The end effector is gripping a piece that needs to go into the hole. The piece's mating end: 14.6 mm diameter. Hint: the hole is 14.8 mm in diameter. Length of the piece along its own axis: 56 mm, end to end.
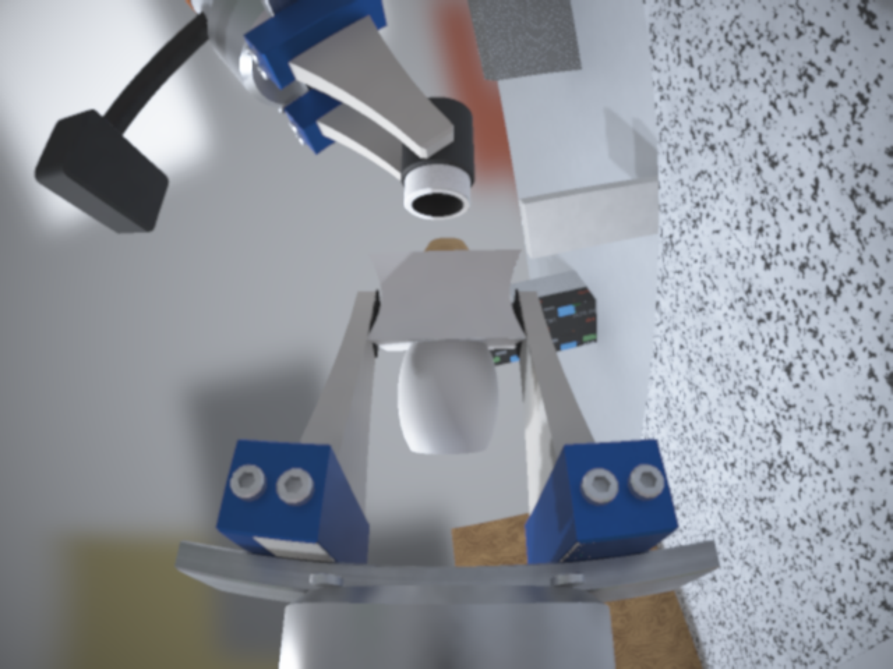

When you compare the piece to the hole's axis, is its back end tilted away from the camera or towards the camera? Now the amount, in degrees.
away, 5 degrees
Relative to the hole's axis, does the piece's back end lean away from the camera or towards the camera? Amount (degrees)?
away, 5 degrees
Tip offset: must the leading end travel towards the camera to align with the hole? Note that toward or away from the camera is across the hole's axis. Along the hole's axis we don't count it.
yes
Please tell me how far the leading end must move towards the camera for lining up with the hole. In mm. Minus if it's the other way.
3
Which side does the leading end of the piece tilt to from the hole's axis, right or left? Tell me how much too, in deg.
left, 1 degree
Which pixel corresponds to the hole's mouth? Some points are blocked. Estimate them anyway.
(437, 205)
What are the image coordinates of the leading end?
(446, 243)
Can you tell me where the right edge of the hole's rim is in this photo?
(464, 205)
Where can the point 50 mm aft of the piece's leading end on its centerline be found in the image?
(448, 427)
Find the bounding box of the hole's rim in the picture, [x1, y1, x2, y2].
[410, 192, 464, 217]
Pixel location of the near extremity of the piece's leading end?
(447, 237)
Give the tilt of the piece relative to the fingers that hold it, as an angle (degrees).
35 degrees
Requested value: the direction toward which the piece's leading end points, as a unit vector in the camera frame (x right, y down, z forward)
[-0.01, -0.99, 0.12]
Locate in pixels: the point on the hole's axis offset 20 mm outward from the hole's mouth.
(437, 272)
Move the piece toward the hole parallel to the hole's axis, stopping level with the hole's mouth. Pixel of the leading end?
(446, 211)
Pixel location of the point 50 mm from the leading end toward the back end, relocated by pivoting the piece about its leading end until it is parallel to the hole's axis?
(447, 427)
